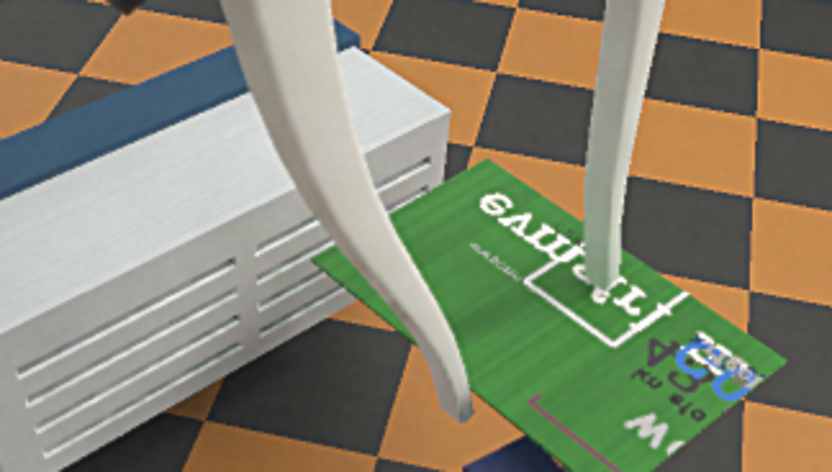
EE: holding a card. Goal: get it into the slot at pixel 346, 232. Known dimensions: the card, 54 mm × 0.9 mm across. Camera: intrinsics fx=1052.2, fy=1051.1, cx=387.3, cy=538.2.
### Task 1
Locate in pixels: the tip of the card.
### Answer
(402, 206)

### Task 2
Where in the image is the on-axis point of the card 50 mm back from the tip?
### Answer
(565, 327)

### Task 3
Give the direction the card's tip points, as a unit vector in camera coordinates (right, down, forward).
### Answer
[-0.67, -0.62, 0.40]

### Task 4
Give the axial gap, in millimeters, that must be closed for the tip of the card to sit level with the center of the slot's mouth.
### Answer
18.8 mm

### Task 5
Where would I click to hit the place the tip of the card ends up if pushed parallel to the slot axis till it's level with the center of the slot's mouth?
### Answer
(347, 166)

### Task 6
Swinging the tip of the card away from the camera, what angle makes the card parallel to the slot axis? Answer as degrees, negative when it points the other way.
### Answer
0

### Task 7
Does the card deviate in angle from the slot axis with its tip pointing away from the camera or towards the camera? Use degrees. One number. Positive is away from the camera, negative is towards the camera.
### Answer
0

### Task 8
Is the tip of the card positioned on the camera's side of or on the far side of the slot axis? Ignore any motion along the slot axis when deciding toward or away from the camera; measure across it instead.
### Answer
camera's side

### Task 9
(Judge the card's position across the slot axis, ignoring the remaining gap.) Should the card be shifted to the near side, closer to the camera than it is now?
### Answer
No

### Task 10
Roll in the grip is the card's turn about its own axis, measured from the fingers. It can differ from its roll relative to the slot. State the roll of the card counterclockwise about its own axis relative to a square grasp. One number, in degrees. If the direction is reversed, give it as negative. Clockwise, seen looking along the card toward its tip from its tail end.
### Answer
-17

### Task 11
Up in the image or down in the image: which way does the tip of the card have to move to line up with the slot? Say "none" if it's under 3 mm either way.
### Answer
down
